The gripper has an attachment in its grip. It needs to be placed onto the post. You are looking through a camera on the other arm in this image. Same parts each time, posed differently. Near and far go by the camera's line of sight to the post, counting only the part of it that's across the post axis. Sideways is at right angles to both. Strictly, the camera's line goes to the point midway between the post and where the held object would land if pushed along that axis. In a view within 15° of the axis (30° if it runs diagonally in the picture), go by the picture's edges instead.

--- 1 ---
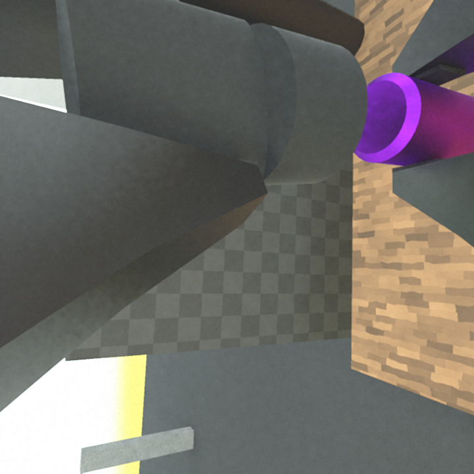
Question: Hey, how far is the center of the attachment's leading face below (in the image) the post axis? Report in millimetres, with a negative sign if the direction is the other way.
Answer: 2.6

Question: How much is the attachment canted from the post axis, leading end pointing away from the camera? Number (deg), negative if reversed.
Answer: 5

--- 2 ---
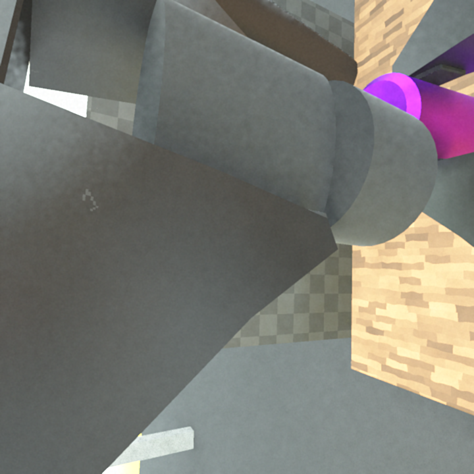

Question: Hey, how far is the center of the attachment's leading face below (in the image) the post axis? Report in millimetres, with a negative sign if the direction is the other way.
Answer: 13.8

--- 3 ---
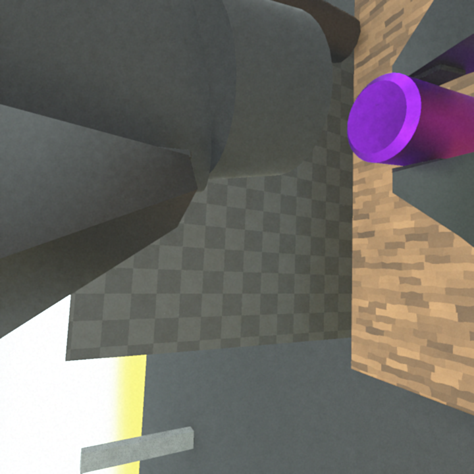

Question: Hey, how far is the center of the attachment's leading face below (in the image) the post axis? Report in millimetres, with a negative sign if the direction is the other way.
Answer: 0.2

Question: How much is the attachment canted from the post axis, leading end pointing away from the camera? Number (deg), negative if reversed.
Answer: 6

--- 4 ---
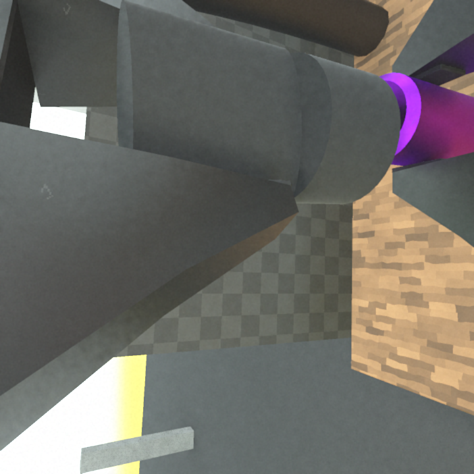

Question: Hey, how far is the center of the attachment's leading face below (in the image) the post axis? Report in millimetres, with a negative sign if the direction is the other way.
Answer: 6.4

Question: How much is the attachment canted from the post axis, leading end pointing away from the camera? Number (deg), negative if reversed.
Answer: 0
